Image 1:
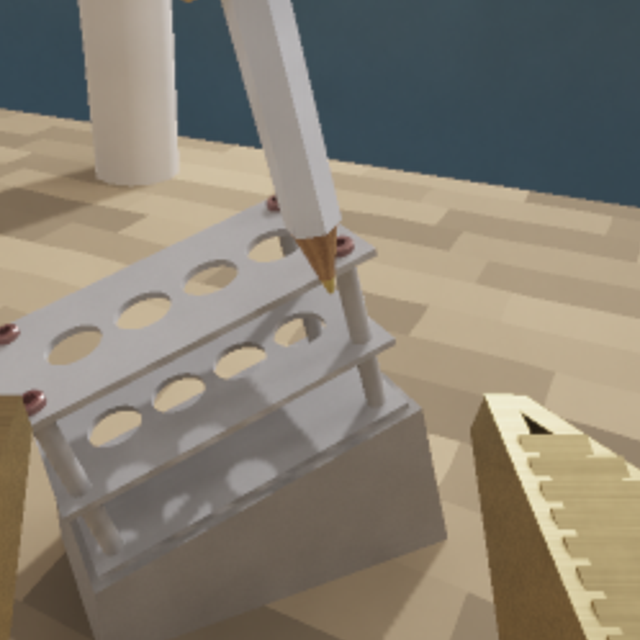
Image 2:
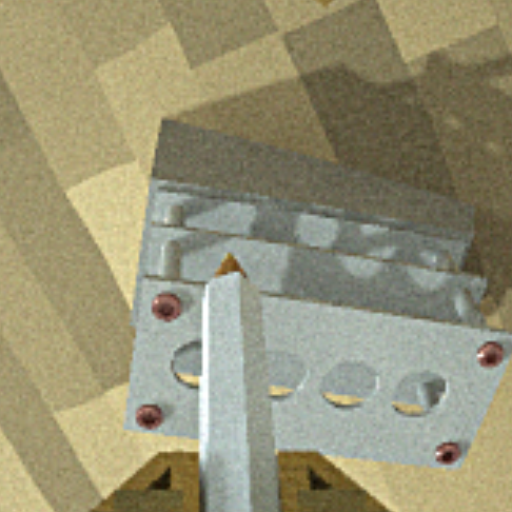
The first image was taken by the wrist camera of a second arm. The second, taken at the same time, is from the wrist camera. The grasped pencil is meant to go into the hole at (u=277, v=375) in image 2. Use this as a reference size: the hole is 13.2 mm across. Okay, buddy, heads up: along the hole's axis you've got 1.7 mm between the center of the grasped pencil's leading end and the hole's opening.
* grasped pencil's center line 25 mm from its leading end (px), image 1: (302, 181)
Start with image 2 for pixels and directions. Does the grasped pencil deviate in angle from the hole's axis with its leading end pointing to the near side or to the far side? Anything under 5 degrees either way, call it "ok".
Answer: ok
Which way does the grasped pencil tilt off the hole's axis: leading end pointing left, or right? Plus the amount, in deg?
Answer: 0 degrees
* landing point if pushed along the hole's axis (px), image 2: (229, 251)
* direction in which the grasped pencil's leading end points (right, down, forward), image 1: [0.28, 0.79, 0.55]
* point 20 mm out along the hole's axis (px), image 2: (283, 435)
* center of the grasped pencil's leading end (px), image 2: (229, 255)
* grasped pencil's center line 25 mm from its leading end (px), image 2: (232, 324)
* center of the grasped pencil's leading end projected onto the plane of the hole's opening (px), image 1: (332, 299)
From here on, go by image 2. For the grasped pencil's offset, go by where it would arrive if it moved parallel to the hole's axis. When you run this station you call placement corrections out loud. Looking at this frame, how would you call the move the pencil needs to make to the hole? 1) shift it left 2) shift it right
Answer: 2
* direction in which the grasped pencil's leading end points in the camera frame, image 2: [0.00, -0.57, 0.82]
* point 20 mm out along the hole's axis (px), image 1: (181, 199)
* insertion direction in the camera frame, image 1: [0.28, 0.79, 0.55]
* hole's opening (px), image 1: (209, 276)
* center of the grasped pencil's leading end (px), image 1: (331, 292)
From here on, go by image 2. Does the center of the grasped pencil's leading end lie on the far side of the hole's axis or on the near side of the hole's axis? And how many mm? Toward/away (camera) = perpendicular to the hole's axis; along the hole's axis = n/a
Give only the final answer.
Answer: 31.1 mm to the near side
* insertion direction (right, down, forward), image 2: [0.00, -0.57, 0.82]
